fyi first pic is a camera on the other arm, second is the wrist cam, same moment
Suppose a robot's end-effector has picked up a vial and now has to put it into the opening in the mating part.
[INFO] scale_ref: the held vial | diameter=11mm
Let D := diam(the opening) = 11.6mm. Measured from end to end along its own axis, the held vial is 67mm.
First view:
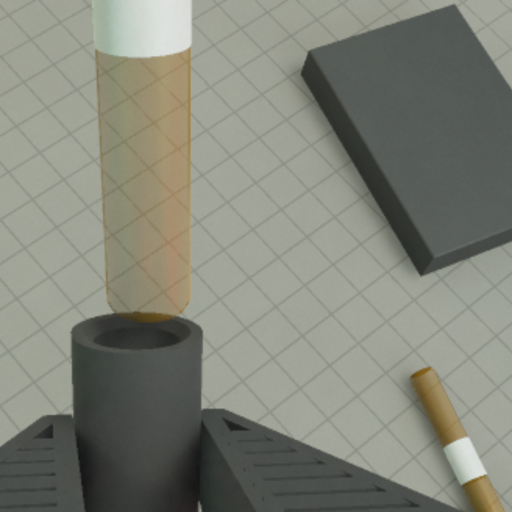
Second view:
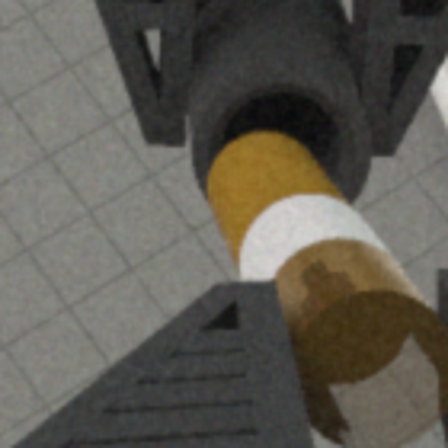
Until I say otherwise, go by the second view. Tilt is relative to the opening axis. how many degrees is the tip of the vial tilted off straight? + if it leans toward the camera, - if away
-9°
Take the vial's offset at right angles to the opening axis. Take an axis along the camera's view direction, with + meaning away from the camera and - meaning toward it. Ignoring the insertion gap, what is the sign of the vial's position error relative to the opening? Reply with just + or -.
+
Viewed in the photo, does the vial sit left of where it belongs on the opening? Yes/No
Yes
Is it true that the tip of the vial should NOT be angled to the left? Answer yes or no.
yes
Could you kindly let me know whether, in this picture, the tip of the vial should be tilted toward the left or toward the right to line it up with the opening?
The tip should be tilted toward the right.
